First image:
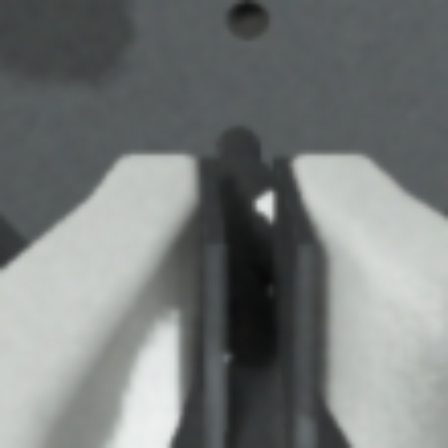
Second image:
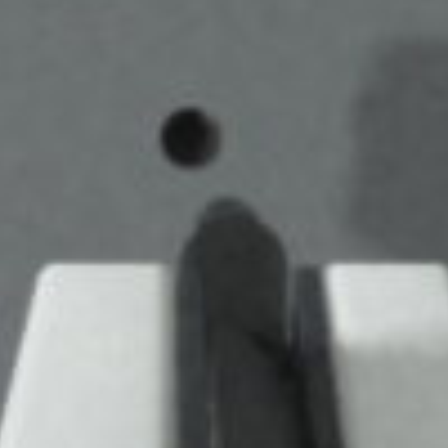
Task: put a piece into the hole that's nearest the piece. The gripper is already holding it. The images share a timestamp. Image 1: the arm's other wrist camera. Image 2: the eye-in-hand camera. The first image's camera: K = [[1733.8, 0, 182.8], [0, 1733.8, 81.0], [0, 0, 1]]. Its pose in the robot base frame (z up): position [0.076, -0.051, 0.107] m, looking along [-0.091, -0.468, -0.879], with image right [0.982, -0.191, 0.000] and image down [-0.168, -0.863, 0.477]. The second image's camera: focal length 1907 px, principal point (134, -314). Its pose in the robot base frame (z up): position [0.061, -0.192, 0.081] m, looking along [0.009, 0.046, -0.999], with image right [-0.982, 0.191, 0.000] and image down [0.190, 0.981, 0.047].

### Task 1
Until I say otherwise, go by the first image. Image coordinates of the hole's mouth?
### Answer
(247, 21)
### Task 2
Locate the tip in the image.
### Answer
(238, 144)
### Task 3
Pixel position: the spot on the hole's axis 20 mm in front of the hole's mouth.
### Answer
(252, 101)
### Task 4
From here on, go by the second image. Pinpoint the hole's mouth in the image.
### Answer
(191, 138)
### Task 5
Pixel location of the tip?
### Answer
(227, 227)
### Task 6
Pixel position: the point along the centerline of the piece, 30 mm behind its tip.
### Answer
(252, 401)
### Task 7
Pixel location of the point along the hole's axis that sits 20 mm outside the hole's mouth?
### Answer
(199, 212)
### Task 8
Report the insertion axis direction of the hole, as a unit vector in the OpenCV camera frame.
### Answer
[0.00, -0.05, 1.00]
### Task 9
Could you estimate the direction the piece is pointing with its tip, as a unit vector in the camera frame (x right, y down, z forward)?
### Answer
[0.00, -0.05, 1.00]
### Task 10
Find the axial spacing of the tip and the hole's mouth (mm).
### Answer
27 mm
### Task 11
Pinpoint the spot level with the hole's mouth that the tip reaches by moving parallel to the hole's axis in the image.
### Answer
(212, 123)
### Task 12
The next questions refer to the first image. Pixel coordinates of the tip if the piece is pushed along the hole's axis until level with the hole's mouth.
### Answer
(232, 30)
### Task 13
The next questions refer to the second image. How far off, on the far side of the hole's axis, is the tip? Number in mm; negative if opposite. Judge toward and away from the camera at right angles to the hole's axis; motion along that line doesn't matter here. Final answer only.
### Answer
-1
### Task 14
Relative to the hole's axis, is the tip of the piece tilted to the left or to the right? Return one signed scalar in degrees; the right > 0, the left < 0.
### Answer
0
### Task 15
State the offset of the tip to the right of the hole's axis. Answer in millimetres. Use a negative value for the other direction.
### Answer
+2
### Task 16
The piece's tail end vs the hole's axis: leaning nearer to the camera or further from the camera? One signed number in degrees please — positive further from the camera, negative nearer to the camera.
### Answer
0
